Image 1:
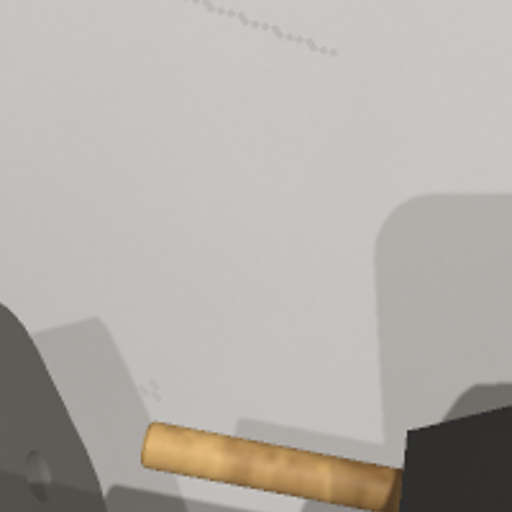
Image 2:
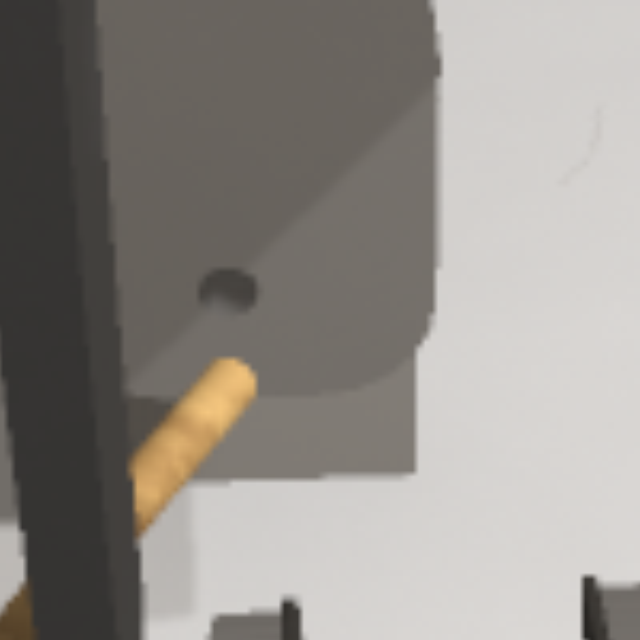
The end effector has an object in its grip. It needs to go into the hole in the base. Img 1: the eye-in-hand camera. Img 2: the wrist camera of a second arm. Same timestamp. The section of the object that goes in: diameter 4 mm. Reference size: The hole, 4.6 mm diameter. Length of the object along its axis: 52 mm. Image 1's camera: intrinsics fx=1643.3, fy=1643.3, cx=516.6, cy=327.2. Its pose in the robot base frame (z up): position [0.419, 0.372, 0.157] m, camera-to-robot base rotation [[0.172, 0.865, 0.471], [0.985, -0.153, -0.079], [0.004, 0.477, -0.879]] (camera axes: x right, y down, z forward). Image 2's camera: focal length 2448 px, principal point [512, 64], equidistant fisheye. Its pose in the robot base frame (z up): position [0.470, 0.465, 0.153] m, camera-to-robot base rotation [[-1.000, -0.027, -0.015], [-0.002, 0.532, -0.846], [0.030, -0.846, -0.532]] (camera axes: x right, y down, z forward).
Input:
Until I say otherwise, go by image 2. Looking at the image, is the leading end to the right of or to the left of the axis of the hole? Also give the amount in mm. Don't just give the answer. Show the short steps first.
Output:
Leading end at [235, 377], hole at [228, 292]
Gap along the axis ≈ 9.7 mm
Pushed straight in, it lands at [233, 295]
Its miss has a component of 5.4 px to the right
Scale that way ≈ 13.22 px/mm
Offset = 5.4 / 13.22 = 0.4 mm
Answer: right, 0.4 mm
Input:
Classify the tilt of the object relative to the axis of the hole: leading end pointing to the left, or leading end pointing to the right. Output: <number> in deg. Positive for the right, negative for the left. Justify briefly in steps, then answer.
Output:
Leading end at [235, 377]
10 mm back along its center line: [168, 457]
If it were straight, that would be at [236, 469]
The difference has a component of 67.8 px to the left
At about 14.4 px/mm, that's 67.8 / 14.4 = 4.7 mm
Its back end leans asin(4.7 / 10) = 28° that way, so its leading end points to the right
Answer: 28
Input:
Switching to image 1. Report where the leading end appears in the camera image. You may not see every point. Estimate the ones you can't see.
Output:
[145, 443]
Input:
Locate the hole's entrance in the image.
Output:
[39, 476]
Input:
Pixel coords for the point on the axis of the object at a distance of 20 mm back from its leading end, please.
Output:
[379, 488]
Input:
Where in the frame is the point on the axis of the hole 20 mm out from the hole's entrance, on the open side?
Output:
[261, 421]
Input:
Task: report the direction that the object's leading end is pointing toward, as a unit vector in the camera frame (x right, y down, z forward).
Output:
[-0.98, -0.20, -0.08]
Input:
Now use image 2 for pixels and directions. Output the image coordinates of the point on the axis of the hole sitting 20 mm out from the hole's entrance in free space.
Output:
[230, 468]
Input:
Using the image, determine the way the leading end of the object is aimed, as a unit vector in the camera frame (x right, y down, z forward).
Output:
[0.38, -0.46, 0.80]
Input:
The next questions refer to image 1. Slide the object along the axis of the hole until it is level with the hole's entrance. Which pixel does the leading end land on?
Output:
[38, 470]
